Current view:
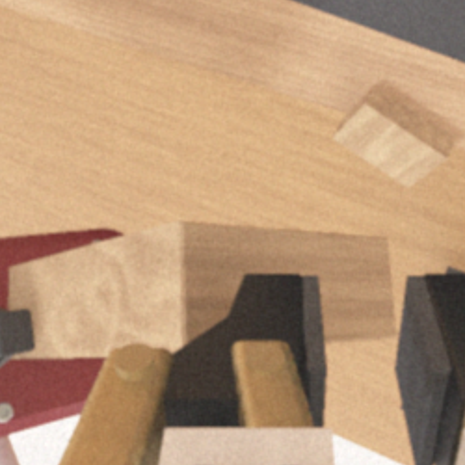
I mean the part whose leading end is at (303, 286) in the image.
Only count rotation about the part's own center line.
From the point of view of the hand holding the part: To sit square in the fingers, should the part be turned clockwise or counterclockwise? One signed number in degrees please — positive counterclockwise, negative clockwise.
-8.1

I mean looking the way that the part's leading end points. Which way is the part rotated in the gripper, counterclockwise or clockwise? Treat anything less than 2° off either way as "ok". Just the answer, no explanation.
Counterclockwise
